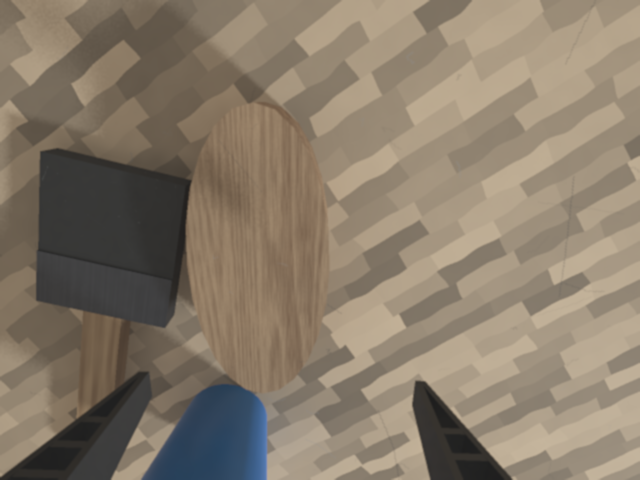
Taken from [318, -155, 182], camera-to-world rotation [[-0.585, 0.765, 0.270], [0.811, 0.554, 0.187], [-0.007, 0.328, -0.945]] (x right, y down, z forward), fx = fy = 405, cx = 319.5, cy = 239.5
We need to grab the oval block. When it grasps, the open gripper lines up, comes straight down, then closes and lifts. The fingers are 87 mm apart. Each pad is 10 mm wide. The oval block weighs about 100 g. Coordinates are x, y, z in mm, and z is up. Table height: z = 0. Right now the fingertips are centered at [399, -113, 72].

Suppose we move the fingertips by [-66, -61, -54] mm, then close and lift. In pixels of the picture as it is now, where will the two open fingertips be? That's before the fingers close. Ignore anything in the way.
[146, 97] and [373, 106]

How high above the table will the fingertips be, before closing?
18 mm

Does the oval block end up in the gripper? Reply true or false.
false

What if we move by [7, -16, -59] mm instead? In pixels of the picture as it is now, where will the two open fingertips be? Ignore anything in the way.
[163, 292] and [349, 299]

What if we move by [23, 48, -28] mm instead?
[249, 430] and [449, 436]
